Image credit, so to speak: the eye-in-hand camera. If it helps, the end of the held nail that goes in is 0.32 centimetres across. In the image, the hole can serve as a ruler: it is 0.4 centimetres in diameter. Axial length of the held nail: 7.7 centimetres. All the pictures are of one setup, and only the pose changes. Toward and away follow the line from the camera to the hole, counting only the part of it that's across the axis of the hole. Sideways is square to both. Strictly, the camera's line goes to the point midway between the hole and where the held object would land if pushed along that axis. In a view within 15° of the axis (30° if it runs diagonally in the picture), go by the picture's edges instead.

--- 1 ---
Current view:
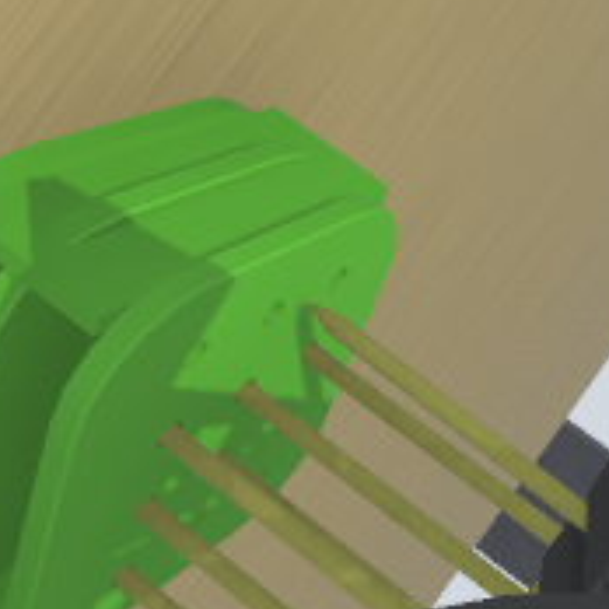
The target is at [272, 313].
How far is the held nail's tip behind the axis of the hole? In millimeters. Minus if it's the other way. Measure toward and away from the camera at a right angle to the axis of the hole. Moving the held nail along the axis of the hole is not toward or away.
4.0
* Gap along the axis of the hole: 1.5 mm

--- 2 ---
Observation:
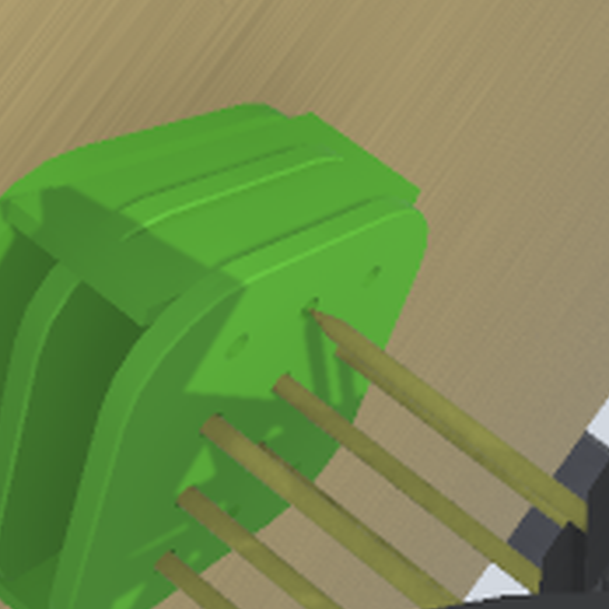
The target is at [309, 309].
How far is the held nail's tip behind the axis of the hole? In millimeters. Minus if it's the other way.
0.0
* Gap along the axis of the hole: 0.2 mm

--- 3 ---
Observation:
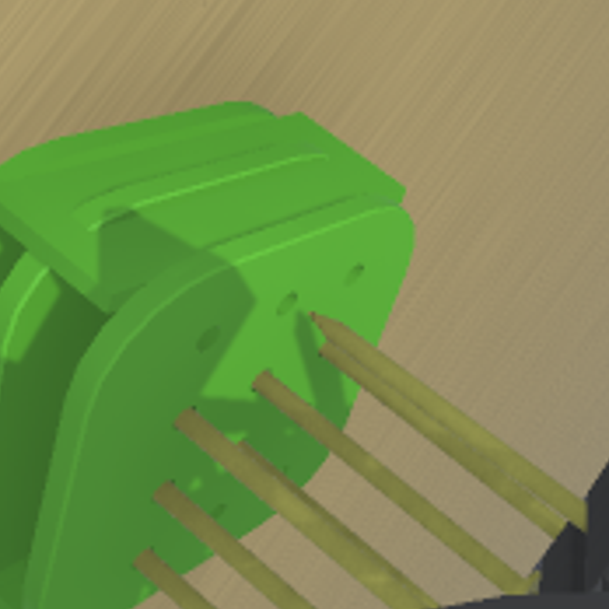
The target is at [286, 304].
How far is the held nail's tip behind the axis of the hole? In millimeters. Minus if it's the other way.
1.7
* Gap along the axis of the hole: 2.6 mm

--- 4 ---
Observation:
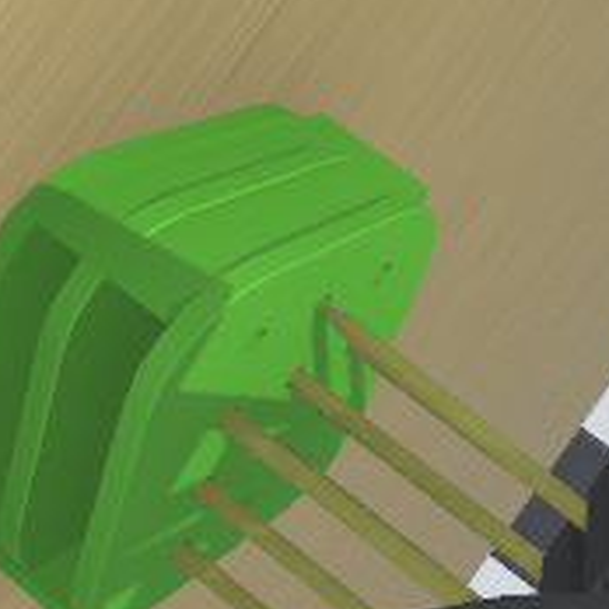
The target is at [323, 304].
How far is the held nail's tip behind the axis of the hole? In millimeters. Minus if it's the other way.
-2.4
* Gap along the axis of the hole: 0.5 mm

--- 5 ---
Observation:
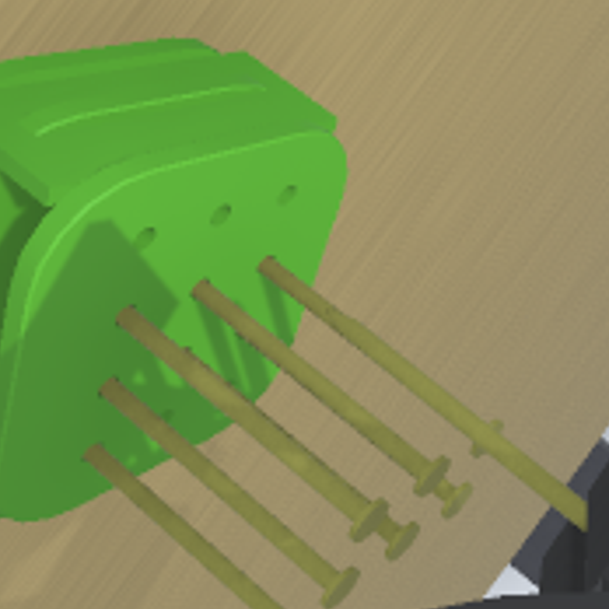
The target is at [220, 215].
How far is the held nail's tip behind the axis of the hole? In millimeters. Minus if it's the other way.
-3.4
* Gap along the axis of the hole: 25.4 mm

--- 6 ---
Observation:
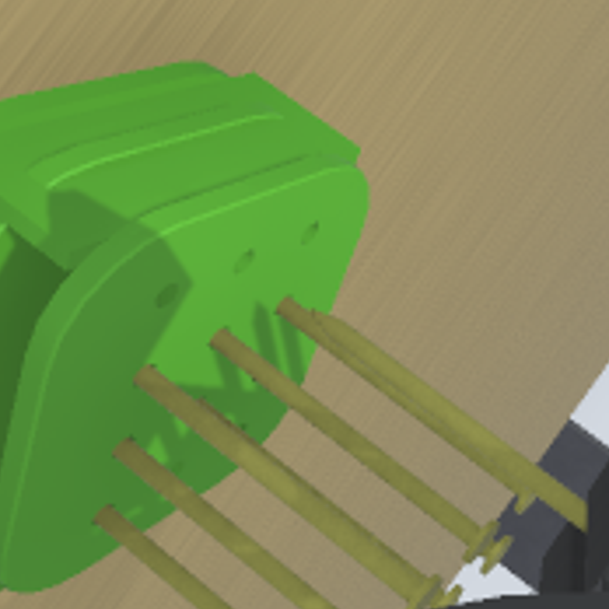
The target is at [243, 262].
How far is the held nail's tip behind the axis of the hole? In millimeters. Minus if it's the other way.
1.0
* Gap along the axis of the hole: 11.9 mm

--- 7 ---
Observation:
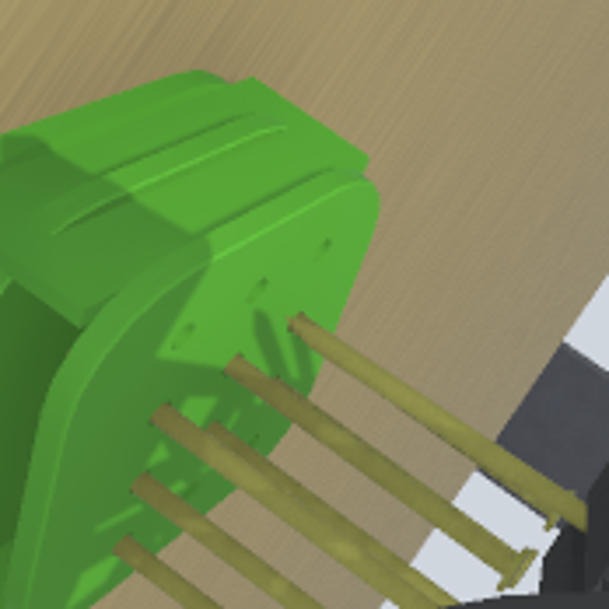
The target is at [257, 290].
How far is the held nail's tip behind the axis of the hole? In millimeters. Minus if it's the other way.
-1.8
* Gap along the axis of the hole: 6.2 mm
